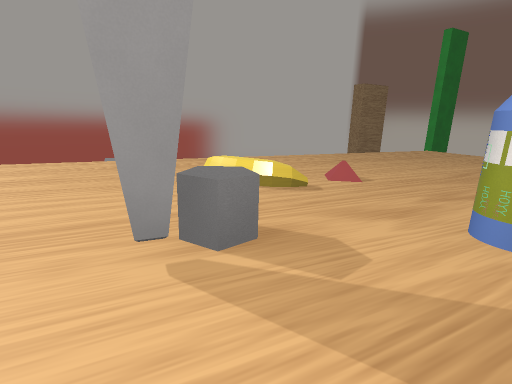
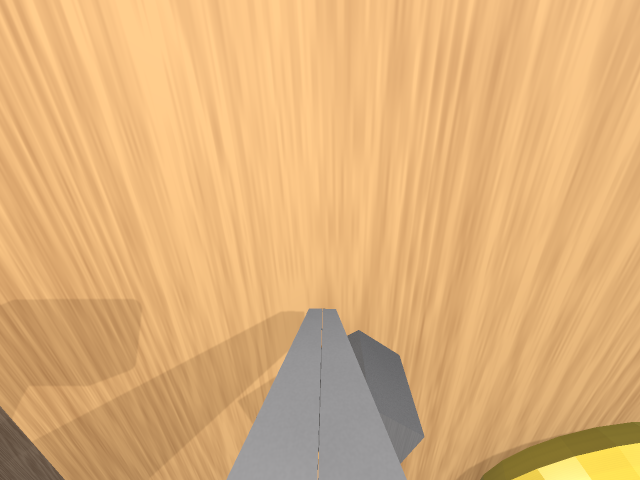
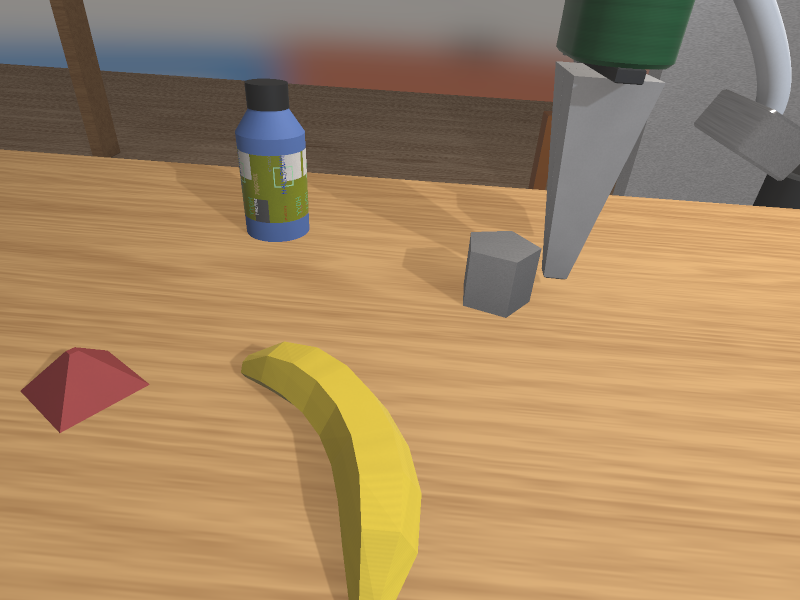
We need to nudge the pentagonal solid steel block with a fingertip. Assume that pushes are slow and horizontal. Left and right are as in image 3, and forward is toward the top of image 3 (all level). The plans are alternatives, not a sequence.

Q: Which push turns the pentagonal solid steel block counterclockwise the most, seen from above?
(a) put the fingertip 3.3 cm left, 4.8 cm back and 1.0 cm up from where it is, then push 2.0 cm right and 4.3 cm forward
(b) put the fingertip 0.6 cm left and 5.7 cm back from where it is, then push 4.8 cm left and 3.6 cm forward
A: (a)

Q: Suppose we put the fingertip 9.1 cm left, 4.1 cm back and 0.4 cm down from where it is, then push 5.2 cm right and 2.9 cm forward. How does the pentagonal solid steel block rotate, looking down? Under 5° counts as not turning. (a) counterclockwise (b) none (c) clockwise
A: b

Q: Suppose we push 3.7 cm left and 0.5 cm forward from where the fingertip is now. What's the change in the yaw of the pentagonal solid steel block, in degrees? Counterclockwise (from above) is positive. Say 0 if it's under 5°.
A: 36

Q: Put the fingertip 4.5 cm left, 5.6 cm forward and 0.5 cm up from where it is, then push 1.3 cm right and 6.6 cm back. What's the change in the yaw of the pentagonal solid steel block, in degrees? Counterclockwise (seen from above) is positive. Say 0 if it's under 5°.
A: -21

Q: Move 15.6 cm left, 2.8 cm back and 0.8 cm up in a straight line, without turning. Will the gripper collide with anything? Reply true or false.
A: true

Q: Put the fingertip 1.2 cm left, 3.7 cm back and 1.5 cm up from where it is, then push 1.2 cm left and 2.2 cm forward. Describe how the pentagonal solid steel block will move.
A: It slides, and turns counterclockwise by about 30° (seen from above).

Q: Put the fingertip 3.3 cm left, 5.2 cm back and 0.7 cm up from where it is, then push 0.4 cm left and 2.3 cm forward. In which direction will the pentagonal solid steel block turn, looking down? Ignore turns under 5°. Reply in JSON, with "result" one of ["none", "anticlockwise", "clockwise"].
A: {"result": "none"}
